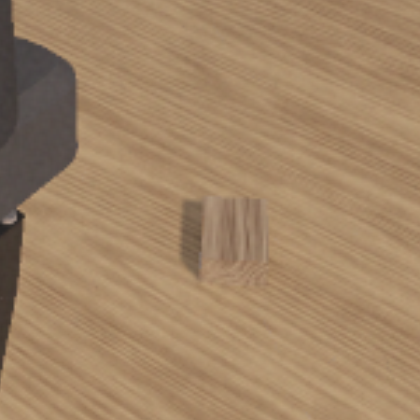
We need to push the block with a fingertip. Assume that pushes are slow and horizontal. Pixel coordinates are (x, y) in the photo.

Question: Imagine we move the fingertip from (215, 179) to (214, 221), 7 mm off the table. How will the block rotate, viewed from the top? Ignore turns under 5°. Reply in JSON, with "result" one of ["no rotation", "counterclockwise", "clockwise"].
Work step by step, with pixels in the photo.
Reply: In the photo, it goes mostly down.
The center of mass is at (234, 240).
The push's line passes left of the center of mass.
Pushing down, left of the center of mass, turns it counterclockwise.
Answer: {"result": "counterclockwise"}
